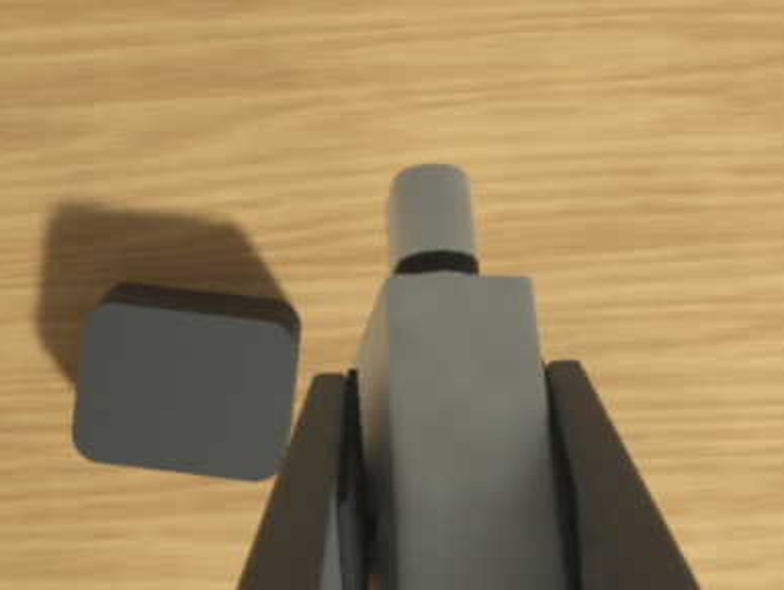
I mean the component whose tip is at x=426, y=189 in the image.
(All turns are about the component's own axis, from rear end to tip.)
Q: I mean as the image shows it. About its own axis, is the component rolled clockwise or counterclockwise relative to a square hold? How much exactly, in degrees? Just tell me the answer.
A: 11° clockwise
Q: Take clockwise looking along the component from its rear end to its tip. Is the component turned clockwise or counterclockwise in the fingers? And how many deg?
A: 11° clockwise
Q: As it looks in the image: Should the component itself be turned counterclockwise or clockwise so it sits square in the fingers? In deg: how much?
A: 11° counterclockwise
